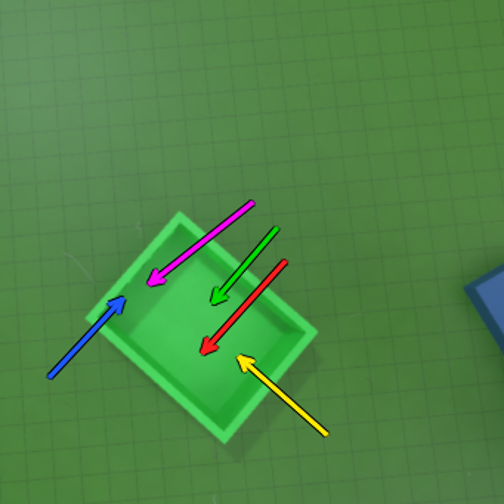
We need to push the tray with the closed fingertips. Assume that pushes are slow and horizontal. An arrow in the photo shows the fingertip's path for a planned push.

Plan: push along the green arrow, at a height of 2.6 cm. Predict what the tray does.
It slides along with almost no turn.
